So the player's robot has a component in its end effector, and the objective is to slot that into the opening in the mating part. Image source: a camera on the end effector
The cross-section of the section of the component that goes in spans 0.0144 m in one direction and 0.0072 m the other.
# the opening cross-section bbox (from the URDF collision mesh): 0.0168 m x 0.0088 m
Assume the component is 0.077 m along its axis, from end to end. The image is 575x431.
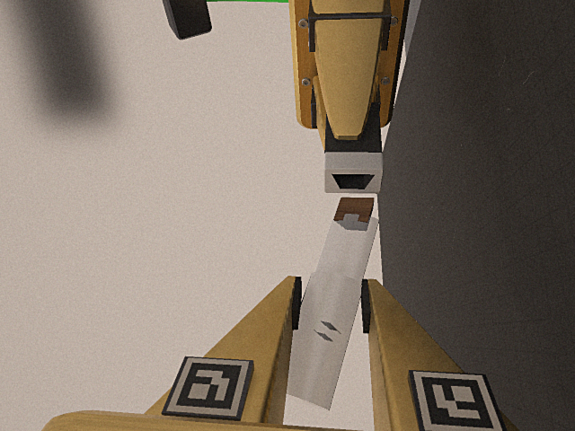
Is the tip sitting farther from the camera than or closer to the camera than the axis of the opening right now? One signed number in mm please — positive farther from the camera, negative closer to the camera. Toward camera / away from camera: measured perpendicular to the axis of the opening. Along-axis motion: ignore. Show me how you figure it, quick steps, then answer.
Tip at [360, 202], opening at [352, 181]
Gap along the axis ≈ 5.0 mm
Pushed straight in, it lands at [360, 192]
Its miss has a component of 11.1 px farther from the camera
Scale that way ≈ 1.65 px/mm
Offset = 11.1 / 1.65 = 6.7 mm
So: 6.7
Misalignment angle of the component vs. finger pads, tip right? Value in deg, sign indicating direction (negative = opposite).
15
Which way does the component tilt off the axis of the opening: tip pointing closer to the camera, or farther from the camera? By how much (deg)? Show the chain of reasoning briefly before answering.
If it were straight, the component would be seen about 51° from end-on
It's seen about 60° from end-on
Its back end leans 60 - 51 = 9° farther from the camera, so its tip points closer to the camera
So: 9 deg closer
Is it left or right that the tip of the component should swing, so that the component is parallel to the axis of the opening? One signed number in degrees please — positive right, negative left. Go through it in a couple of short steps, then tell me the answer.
Tip at [360, 202]
50 mm back along its center line: [324, 320]
If it were straight, that would be at [363, 319]
The difference has a component of 40.2 px left
At about 2.97 px/mm, that's 40.2 / 2.97 = 13.5 mm
Its back end leans asin(13.5 / 50) = 16° that way, so its tip points right
So: -16
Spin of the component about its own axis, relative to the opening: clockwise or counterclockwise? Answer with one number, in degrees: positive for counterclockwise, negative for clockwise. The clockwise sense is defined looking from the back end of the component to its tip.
22
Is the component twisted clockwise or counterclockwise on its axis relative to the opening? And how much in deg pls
22 deg counterclockwise
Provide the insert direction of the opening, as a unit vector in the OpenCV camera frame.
[0.09, -0.79, 0.61]
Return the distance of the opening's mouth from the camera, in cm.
17.4 cm
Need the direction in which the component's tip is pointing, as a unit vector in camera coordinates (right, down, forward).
[0.33, -0.84, 0.43]
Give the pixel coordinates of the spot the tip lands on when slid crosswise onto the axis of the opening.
[352, 191]
